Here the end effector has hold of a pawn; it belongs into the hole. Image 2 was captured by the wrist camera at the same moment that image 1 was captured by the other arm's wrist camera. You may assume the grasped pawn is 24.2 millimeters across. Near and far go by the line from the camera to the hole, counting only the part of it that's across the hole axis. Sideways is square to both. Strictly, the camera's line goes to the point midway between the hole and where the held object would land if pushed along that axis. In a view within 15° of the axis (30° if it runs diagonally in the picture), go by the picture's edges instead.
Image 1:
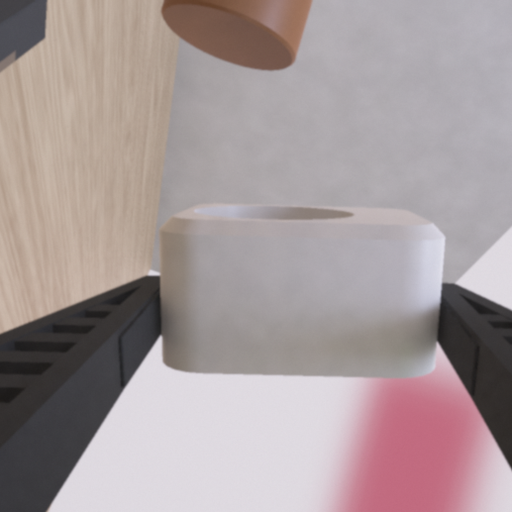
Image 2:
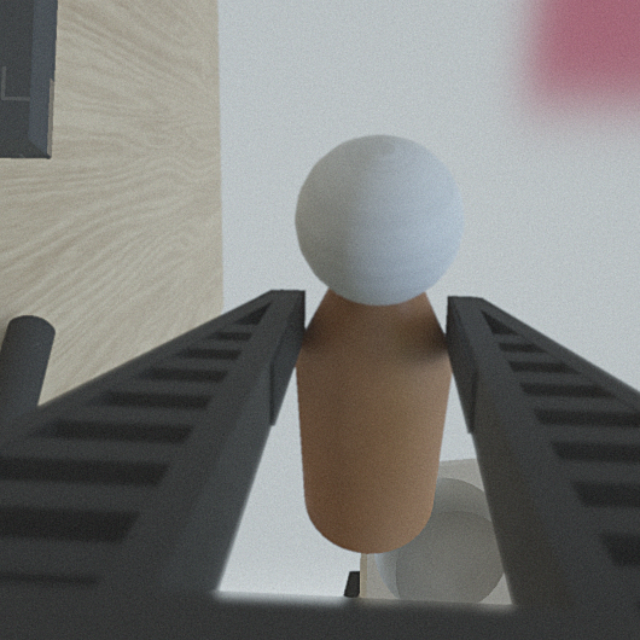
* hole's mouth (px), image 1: x=274, y=211
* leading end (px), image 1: x=228, y=40
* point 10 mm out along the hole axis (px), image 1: x=275, y=156
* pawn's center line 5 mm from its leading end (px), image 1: x=236, y=12
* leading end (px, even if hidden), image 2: x=368, y=495
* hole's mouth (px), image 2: x=440, y=542
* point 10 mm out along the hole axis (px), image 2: x=432, y=527
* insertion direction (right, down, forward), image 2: [0.25, 0.56, 0.79]
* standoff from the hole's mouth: 0.0295 m
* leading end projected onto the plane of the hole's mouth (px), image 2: x=401, y=543
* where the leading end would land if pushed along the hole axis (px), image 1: x=228, y=210

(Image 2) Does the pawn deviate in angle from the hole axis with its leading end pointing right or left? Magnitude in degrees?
left, 19°

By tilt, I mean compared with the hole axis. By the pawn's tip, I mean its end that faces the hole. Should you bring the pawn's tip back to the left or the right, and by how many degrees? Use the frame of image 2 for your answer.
The right, 19°

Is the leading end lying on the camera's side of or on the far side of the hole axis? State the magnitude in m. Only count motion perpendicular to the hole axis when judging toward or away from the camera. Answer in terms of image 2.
far side, 0.0045 m

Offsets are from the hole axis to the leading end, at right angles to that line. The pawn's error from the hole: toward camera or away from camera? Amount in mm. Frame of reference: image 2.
Away from camera, 4.5 mm.

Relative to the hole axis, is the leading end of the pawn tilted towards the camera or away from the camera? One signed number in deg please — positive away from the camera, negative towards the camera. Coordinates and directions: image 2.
-3

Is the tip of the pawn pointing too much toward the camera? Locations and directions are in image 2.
Yes

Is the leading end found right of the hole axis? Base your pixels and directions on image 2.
no

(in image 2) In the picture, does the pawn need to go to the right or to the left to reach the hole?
It needs to go to the right.
